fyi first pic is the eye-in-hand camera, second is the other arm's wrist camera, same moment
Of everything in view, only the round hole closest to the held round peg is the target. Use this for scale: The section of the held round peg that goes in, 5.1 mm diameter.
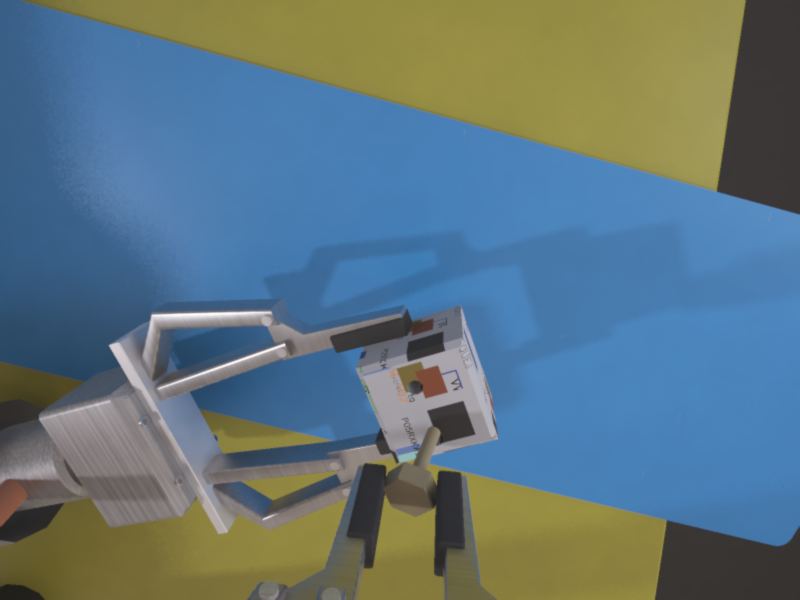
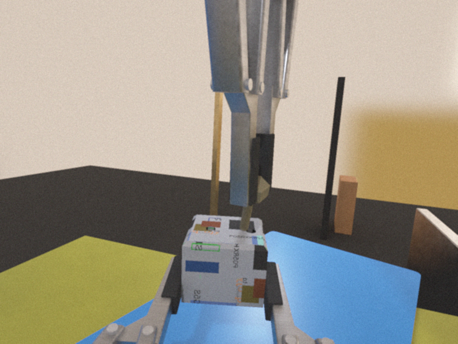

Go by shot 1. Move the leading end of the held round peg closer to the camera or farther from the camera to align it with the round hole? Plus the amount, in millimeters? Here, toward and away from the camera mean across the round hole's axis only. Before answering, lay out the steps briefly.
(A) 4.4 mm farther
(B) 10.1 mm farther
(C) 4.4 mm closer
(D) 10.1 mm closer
Shot 1: leading end at (434, 430), round hole at (435, 439)
Shot 2: leading end at (243, 228), round hole at (251, 231)
Let g be the gap along the axis, d the offset away from shot 1's camera, and s the offset to the right in shot 1
s ≈ -0.6 mm
In shot 1 it looks -3.2 mm out along the axis: 0.57 g + 0.82 d = -3.2
In shot 2 it looks 0.9 mm out along the axis: 0.91 g - 0.11 d + 0.39 s = 0.9
Solving: g = 0.7 mm, d = -4.4 mm
Answer: A
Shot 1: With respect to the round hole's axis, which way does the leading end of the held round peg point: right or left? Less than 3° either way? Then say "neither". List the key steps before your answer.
Leading end at (434, 430)
30 mm back along its center line: (409, 493)
If it were straight, that would be at (432, 484)
The difference has a component of 23.2 px left
At about 3.08 px/mm, that's 23.2 / 3.08 = 7.5 mm
Its rear end leans asin(7.5 / 30) = 14° that way, so its leading end points right
Answer: right
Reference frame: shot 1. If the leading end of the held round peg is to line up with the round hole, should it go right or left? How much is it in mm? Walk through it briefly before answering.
Leading end at (434, 430), round hole at (435, 439)
Gap along the axis ≈ 0.7 mm
Pushed straight in, it lands at (434, 429)
Its miss has a component of 1.5 px left
Scale that way ≈ 2.64 px/mm
Offset = 1.5 / 2.64 = 0.6 mm
Answer: right, 0.6 mm
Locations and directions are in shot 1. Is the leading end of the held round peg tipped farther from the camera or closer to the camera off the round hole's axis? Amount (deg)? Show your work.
Leading end at (434, 430)
30 mm back along its center line: (409, 493)
If it were straight, that would be at (432, 484)
The difference has a component of 13.5 px farther from the camera
At about 2.51 px/mm, that's 13.5 / 2.51 = 5.4 mm
Its rear end leans asin(5.4 / 30) = 10° that way, so its leading end points closer to the camera
Answer: closer, 10°
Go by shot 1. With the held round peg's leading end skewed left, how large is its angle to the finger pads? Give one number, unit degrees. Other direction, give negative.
-14
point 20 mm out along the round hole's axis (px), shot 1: (434, 473)
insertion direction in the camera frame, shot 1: [0.08, -0.34, 0.94]
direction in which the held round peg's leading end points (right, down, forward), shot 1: [0.33, -0.48, 0.81]
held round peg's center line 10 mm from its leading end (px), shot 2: (246, 215)
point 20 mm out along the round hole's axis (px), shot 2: (253, 197)
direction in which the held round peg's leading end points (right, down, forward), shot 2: [-0.12, 0.85, 0.51]
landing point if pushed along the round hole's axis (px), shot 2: (243, 229)
